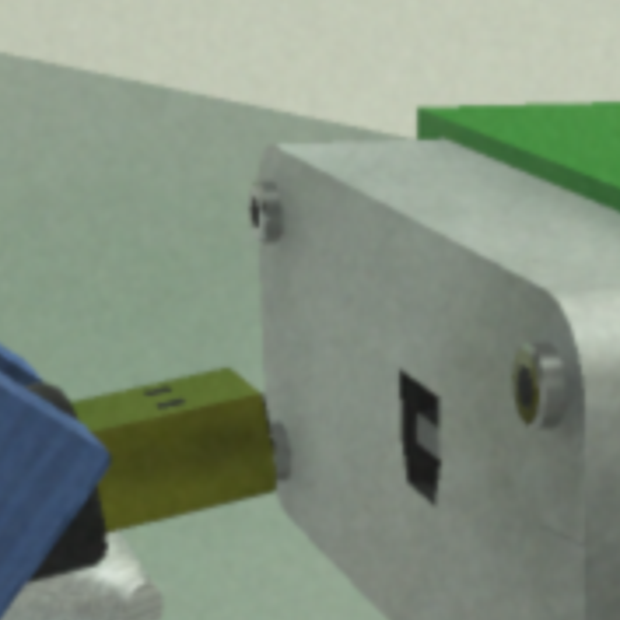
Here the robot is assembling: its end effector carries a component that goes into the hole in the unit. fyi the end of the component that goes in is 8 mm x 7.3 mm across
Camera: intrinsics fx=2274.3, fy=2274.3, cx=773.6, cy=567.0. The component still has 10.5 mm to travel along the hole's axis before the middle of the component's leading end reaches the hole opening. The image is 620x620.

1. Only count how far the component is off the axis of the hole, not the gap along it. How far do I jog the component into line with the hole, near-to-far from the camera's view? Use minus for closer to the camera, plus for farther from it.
-3 mm
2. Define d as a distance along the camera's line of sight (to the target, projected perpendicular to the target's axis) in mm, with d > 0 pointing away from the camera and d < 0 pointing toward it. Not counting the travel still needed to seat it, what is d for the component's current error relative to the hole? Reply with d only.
3
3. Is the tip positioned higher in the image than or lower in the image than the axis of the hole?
Higher
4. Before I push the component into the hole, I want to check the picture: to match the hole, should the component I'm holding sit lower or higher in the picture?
lower
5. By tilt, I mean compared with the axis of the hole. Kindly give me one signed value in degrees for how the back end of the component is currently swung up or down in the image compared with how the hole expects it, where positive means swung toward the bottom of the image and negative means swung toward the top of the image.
+8°
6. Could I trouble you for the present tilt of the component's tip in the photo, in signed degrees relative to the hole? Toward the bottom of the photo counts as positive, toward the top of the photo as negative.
-8°
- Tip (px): (257,430)
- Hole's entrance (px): (420,439)
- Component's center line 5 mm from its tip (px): (185,447)
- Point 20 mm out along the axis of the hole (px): (124,466)
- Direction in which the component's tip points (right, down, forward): [0.88, -0.25, 0.41]
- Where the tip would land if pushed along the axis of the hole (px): (407,417)
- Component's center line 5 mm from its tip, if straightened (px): (183,436)
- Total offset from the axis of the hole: 3 mm
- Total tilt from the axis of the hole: 8°
